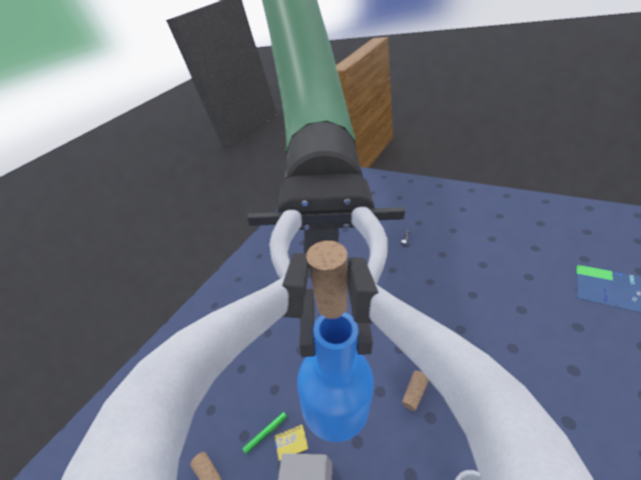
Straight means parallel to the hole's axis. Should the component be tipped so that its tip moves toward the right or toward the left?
Its tip should move toward the left.
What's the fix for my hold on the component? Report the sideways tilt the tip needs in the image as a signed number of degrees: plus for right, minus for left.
-3°
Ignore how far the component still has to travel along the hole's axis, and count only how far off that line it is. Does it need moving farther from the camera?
No.
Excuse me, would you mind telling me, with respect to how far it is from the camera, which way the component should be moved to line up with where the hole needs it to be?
Nearer the camera
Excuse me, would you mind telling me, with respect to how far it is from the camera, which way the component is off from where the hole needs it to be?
Too far from the camera
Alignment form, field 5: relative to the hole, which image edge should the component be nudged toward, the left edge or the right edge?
Right edge
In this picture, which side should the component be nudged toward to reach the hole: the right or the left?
It should be nudged toward the right.
